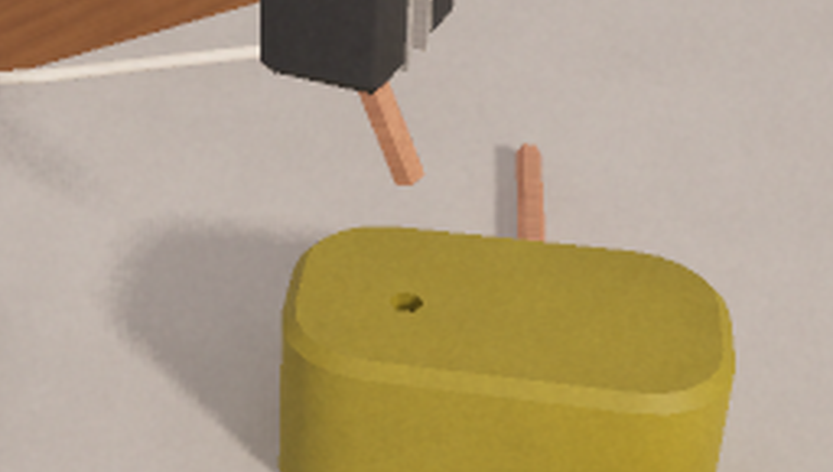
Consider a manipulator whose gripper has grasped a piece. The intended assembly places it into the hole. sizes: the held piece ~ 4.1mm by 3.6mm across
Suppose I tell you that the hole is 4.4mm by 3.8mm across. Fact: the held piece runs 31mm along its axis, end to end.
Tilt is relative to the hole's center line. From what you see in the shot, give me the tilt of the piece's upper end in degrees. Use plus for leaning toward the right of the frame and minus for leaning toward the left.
-21.1°
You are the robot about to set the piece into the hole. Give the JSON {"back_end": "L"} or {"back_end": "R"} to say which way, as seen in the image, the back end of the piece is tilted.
{"back_end": "L"}
